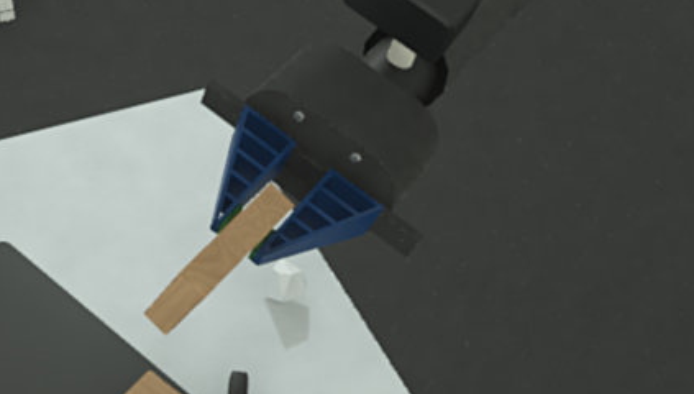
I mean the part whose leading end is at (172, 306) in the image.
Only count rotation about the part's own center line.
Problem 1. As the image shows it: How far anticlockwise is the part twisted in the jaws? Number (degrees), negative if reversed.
-10
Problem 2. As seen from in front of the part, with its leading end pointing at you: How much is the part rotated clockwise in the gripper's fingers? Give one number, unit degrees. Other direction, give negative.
+10
